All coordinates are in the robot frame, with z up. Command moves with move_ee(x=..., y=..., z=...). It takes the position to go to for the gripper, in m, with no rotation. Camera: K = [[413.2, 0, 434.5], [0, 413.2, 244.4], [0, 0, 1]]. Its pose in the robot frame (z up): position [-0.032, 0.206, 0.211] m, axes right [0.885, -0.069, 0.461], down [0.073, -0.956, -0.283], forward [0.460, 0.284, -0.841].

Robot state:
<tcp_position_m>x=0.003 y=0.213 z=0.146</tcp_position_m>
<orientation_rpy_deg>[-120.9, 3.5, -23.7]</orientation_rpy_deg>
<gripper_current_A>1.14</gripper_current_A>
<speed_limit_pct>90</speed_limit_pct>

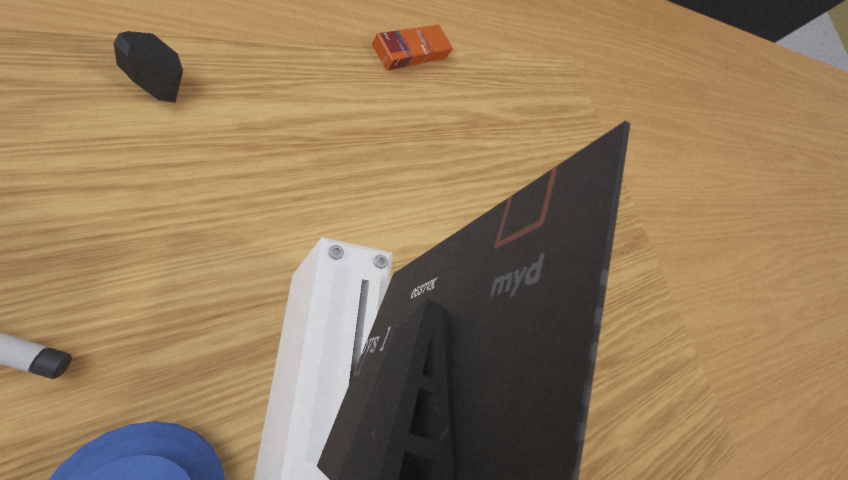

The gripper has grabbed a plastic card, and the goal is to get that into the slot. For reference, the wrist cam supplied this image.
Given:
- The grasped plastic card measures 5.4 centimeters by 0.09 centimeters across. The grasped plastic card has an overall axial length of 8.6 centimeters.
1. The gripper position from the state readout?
x=0.003 y=0.213 z=0.146
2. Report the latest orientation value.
[-120.9, 3.5, -23.7]
